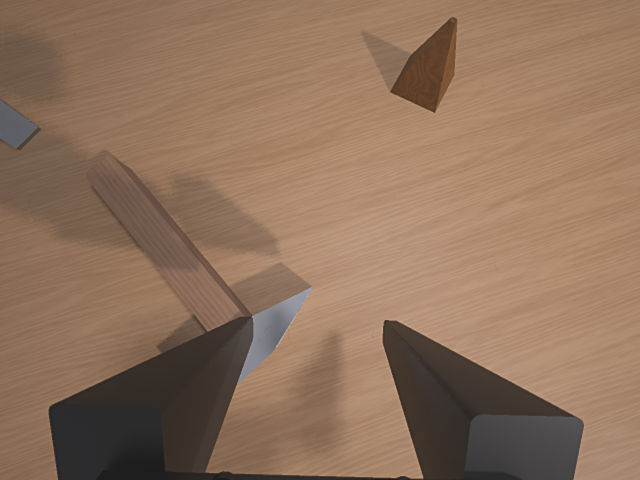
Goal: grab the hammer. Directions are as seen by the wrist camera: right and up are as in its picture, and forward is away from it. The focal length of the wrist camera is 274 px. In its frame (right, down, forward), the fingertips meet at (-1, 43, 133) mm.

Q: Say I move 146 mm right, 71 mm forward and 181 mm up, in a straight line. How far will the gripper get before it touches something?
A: All the way
